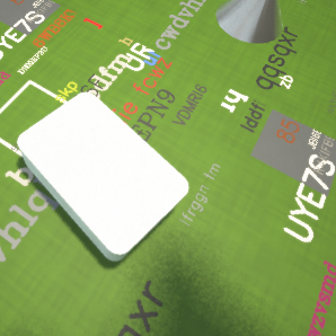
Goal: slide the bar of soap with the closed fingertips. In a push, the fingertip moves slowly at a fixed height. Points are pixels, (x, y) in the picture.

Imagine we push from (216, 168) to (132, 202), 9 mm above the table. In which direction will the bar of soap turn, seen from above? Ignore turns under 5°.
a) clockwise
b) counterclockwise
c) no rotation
a
